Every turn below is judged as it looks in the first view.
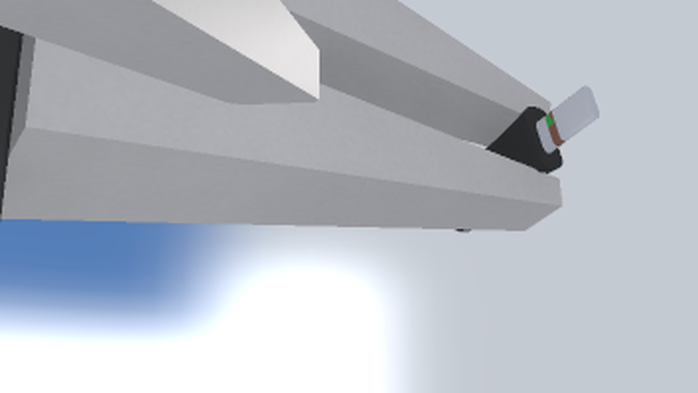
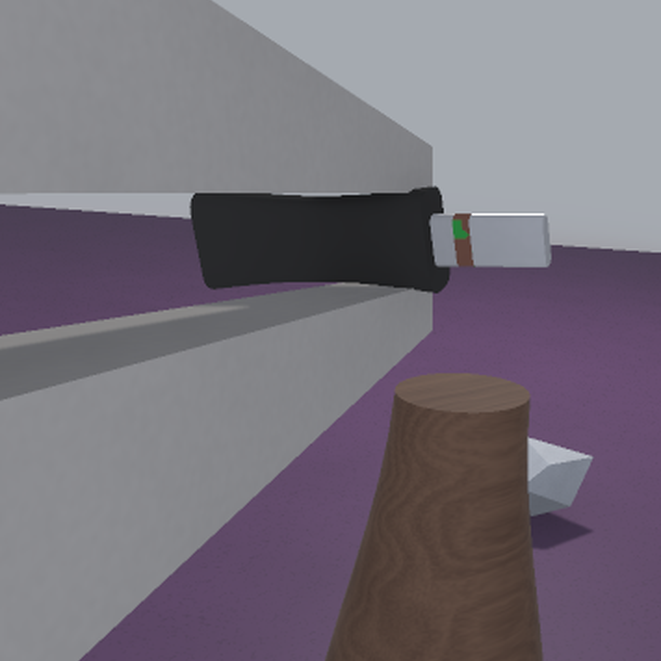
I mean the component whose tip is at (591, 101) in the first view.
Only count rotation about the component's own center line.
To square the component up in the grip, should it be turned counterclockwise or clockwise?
Clockwise
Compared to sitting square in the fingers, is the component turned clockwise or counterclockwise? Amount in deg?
16.0 deg counterclockwise
